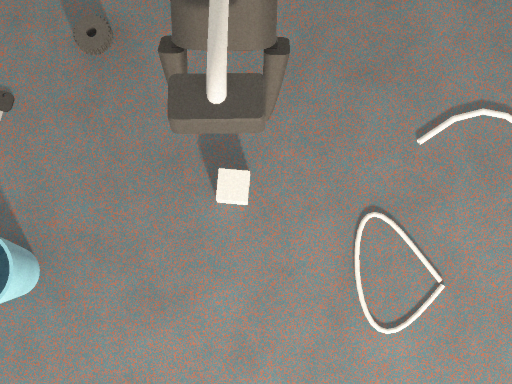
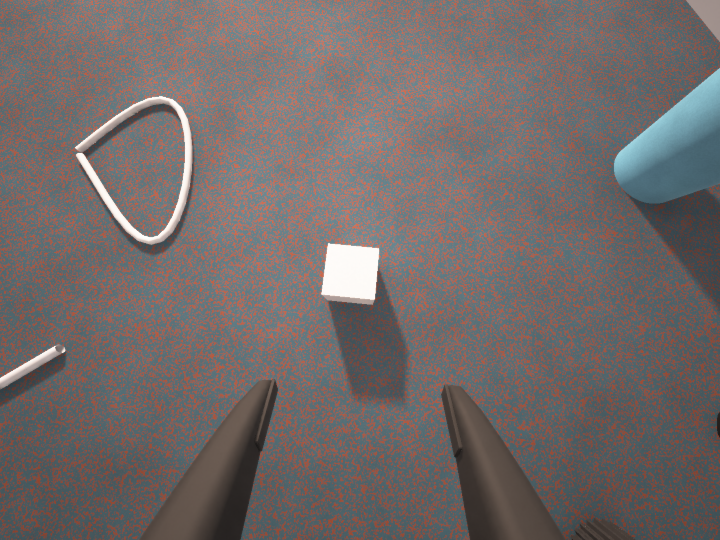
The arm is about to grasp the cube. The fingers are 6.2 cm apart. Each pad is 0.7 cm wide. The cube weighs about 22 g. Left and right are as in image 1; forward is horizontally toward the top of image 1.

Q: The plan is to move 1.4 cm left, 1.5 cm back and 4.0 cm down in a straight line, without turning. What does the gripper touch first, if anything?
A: Nothing
